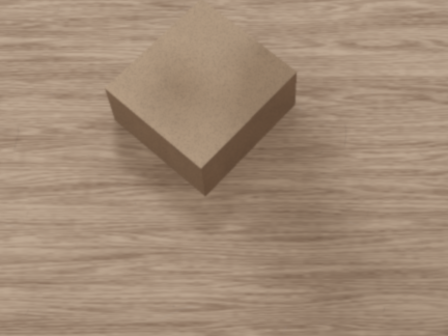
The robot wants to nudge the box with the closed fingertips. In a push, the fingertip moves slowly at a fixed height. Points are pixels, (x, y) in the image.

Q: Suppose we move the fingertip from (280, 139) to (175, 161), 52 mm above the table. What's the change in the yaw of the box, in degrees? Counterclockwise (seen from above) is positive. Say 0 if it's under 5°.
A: -21
